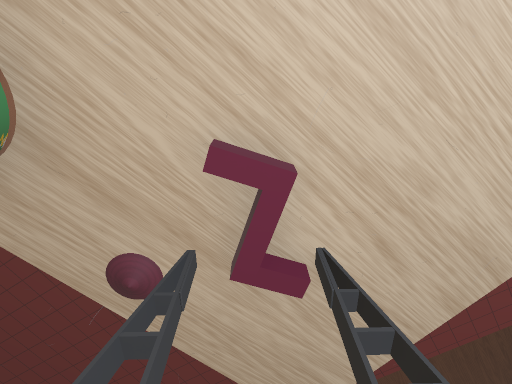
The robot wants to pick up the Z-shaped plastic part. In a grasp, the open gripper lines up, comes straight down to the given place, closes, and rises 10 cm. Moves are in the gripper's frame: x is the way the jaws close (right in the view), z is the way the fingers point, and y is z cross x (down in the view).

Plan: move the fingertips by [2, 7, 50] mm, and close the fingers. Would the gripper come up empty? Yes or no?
No
